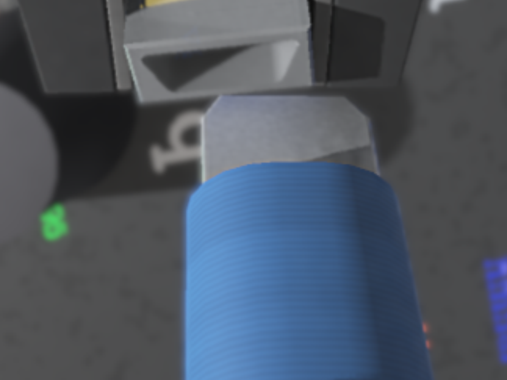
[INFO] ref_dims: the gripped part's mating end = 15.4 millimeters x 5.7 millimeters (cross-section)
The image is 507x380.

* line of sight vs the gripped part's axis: 52 degrees
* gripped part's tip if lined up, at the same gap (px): (223, 118)
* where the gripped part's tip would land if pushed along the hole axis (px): (276, 60)
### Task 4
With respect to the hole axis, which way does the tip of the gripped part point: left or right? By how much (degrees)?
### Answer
0 degrees
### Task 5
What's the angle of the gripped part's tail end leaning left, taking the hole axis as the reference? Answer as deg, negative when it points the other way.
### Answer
0
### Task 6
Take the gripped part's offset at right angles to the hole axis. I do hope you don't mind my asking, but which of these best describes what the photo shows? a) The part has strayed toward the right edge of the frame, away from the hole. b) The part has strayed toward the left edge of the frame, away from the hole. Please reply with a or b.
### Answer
a
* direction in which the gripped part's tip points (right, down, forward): [0.00, -0.70, 0.72]
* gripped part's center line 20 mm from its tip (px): (300, 311)
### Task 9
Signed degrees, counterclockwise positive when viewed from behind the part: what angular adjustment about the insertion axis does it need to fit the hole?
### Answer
+9
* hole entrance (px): (221, 68)
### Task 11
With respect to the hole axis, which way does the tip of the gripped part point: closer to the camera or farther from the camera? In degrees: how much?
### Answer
closer, 2 degrees
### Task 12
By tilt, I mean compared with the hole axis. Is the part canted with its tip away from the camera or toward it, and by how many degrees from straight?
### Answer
Tip toward the camera, 2°
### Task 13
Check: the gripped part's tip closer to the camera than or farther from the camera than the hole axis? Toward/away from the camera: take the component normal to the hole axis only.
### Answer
closer
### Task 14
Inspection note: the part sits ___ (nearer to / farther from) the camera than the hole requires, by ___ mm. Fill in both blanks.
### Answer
Nearer to, 0.7 mm
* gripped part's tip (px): (281, 110)
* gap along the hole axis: 6.7 mm
